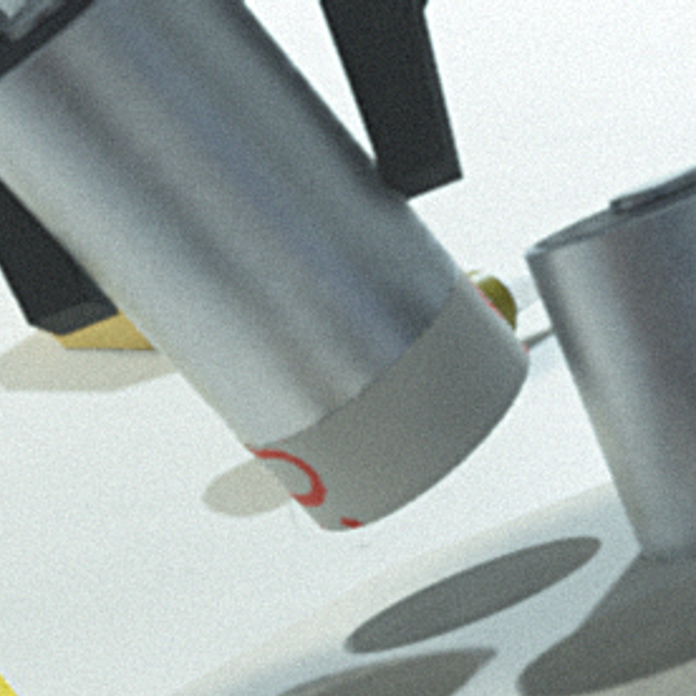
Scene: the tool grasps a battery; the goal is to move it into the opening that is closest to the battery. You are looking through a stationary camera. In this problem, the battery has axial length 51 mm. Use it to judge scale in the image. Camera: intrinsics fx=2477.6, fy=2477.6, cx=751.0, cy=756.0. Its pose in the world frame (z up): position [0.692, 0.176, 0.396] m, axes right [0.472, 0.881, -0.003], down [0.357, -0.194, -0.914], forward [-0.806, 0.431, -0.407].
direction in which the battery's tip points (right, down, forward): [0.56, 0.66, 0.50]
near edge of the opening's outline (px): x=482, y=619
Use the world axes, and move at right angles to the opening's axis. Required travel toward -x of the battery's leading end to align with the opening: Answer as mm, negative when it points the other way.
-4.6
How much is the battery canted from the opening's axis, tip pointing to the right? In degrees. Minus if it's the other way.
17
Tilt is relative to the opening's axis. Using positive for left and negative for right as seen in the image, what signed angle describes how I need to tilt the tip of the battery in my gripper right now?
17°
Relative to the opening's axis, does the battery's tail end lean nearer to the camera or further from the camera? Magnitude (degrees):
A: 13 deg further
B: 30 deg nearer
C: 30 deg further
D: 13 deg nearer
D
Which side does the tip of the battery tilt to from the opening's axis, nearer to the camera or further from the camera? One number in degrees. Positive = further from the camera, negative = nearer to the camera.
13
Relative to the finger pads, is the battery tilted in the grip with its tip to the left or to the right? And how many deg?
right, 15 deg
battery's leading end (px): x=423, y=437
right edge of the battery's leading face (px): x=530, y=352
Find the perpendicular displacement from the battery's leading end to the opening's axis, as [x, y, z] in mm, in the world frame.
[4.6, -2.9, 0.4]
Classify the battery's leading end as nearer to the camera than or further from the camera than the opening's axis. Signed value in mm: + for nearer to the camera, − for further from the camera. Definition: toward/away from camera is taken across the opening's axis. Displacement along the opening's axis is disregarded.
-5.2
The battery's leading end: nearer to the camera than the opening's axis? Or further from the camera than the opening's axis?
further
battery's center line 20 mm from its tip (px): x=285, y=277
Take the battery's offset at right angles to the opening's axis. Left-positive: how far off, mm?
-1.5 mm
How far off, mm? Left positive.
-1.5 mm
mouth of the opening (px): x=472, y=593
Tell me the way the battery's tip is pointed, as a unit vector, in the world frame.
[0.10, 0.58, -0.81]
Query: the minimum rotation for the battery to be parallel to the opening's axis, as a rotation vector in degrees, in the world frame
[-19, -6, -7]
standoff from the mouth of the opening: 14.6 mm
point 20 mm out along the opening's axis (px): x=388, y=395
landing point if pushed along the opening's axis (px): x=482, y=578
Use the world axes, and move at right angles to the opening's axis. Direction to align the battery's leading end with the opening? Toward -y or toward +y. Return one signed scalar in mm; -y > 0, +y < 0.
2.9
